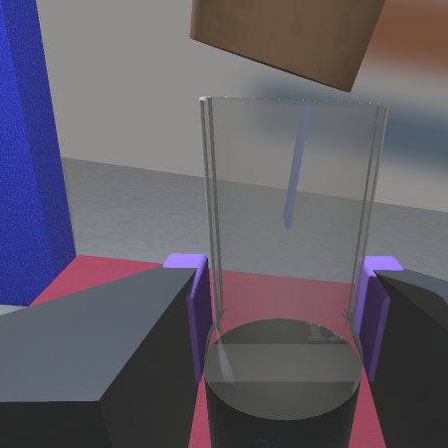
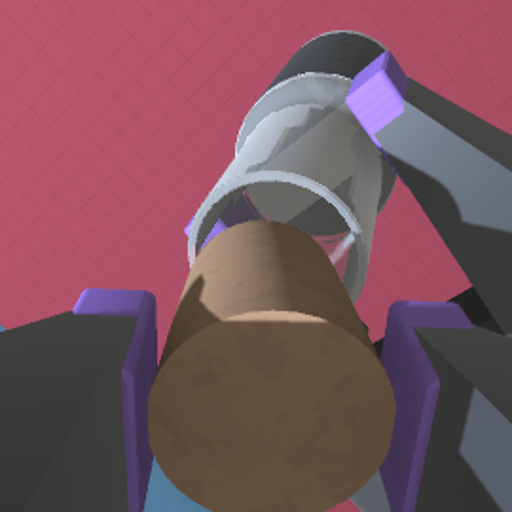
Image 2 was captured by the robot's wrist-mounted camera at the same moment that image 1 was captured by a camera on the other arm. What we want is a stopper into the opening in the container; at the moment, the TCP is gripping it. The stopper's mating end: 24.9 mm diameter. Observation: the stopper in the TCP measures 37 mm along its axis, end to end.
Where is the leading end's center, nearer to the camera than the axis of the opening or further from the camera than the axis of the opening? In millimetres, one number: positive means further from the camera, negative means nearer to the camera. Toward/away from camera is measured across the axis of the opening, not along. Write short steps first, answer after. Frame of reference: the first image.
The first image: leading end at (273, 66), opening at (293, 100)
The second image: leading end at (262, 294), opening at (275, 262)
Let g be the gap along the axis, d the offset away from the first image's camera, and s the offset to the right in the first image
s ≈ -3.2 mm
In the first image it looks 4.0 mm out along the axis: 1.0 g + 0.01 d = 4.0
In the second image it looks 0.0 mm across the axis (right is positive): -0.84 d + 0.54 s = 0.0
Solving: g = 4.0 mm, d = -2.1 mm
Final answer: -2.1

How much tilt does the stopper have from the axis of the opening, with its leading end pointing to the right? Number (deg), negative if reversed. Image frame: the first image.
-14

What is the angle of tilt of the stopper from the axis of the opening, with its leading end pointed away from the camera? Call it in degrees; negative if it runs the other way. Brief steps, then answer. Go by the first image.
If it were straight, the stopper would be seen about 93° from end-on
It's seen about 91° from end-on
Its tail end leans 93 - 91 = 2° nearer to the camera, so its leading end points further from the camera
Final answer: 2
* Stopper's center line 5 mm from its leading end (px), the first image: (282, 23)
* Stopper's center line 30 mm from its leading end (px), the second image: (269, 392)
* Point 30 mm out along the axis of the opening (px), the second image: (230, 371)
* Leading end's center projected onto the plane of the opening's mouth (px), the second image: (267, 282)
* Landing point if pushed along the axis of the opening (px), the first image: (272, 99)
